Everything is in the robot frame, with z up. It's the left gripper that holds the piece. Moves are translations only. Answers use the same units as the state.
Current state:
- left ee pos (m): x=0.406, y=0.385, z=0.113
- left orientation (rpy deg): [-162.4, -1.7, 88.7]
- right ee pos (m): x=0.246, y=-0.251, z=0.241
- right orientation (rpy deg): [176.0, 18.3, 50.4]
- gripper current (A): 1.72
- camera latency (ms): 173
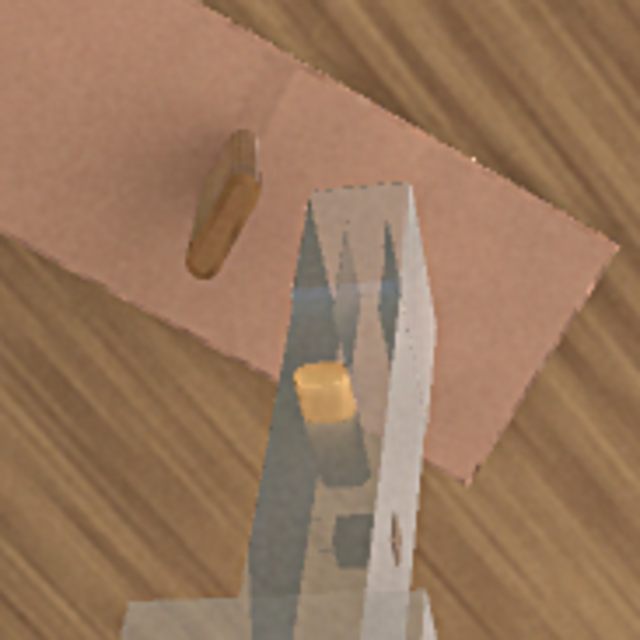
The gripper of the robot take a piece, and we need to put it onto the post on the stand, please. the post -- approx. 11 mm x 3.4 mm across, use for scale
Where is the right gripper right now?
x=0.246, y=-0.251, z=0.241
